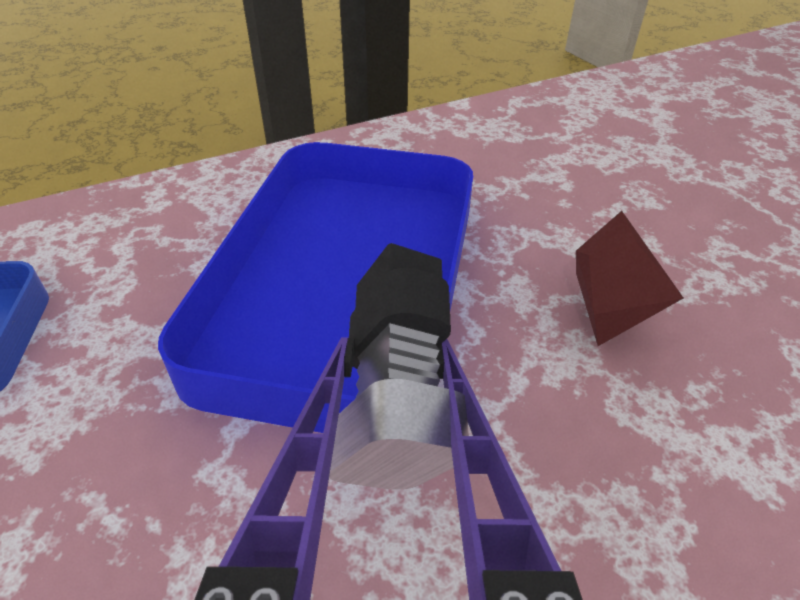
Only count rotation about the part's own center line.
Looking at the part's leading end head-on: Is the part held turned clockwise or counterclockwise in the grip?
Counterclockwise
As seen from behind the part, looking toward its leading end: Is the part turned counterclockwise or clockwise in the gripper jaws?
Clockwise
